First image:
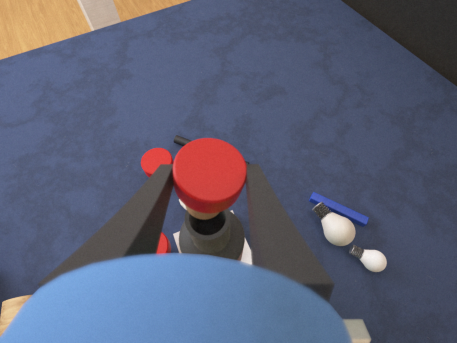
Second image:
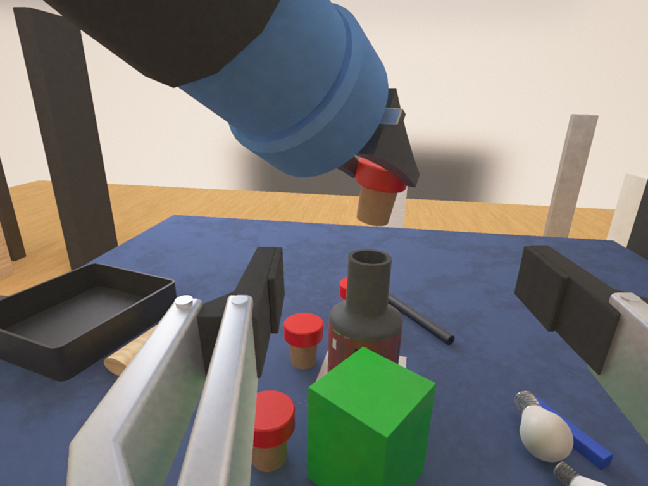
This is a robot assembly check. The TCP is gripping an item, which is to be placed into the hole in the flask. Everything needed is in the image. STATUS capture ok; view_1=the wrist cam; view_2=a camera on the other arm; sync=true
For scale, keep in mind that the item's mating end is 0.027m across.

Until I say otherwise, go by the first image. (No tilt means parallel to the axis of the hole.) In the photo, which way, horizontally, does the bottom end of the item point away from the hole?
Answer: Left
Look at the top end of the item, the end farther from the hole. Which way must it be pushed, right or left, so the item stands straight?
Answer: Left
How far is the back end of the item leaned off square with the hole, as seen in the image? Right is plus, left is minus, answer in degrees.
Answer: 9.3°
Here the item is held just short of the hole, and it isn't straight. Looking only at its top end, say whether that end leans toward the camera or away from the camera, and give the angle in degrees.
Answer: Toward the camera, 2.4°
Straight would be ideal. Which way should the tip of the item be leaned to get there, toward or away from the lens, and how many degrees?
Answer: Toward the lens, 2.4°
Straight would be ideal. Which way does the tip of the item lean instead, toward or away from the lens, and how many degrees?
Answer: Away from the lens, 2.4°
